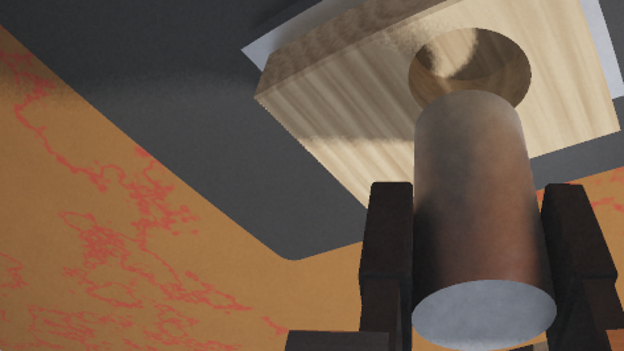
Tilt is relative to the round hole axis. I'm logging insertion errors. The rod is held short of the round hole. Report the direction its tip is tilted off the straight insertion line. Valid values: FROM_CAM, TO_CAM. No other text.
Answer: FROM_CAM

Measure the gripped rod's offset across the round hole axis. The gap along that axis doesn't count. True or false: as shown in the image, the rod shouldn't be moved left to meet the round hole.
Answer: True

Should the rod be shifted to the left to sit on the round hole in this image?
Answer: No

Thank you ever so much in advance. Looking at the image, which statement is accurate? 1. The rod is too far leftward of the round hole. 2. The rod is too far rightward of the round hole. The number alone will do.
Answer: 1

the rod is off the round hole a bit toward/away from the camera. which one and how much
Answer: away, 9.3 mm
